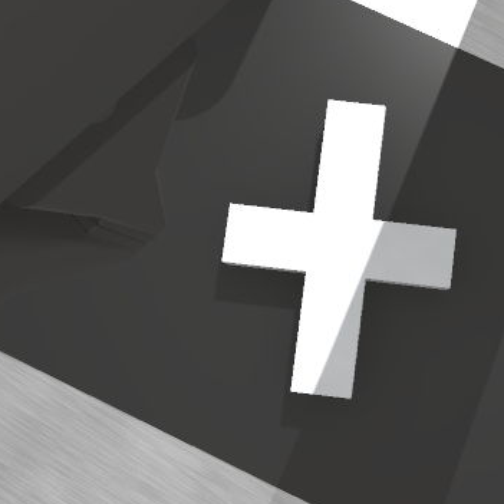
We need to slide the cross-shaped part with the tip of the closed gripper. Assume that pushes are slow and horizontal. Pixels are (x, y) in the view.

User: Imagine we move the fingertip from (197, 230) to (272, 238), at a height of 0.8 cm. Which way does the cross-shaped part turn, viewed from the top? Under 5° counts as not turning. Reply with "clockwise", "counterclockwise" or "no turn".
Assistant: no turn
